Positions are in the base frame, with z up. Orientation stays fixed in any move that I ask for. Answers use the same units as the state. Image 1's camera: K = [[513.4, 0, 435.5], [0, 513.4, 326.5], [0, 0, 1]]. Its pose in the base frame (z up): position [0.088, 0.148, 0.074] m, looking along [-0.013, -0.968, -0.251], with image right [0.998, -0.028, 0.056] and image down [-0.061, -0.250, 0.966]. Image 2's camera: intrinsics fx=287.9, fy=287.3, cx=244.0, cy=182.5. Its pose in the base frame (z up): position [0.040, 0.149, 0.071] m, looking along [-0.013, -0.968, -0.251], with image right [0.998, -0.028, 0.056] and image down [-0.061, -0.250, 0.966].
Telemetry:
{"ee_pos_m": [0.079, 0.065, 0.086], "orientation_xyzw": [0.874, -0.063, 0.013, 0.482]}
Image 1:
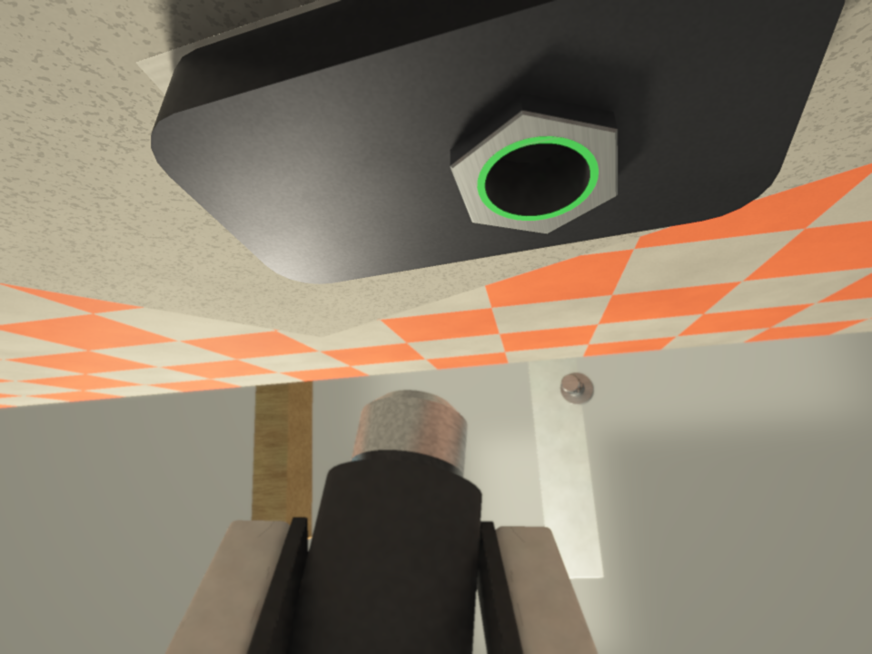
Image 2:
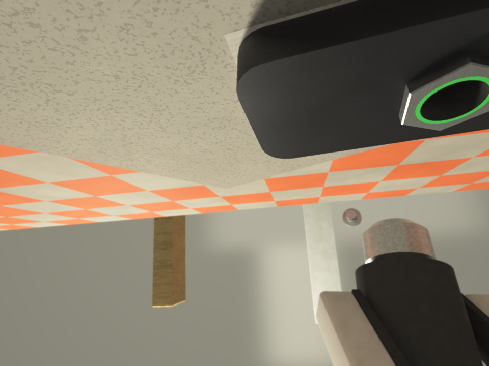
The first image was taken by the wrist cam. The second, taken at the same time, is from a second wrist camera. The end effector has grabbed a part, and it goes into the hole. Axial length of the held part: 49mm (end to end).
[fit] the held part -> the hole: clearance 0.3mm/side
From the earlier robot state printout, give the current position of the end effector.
[0.079, 0.065, 0.086]
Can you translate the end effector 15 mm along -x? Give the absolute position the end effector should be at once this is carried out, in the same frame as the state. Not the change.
[0.064, 0.065, 0.086]
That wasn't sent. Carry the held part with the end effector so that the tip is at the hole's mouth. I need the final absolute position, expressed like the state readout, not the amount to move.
[0.103, 0.071, 0.048]
